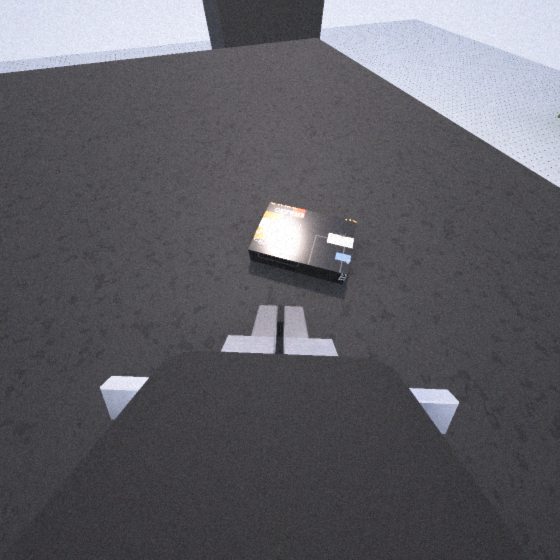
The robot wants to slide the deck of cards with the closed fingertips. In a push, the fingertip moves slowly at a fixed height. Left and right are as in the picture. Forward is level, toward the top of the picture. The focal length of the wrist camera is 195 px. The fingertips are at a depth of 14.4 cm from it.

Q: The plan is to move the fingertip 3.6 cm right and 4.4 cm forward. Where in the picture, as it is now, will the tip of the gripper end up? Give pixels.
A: (323, 261)

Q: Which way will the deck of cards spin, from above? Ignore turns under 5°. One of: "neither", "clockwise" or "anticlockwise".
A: anticlockwise

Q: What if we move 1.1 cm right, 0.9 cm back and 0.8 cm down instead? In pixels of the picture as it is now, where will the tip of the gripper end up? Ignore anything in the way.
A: (295, 327)
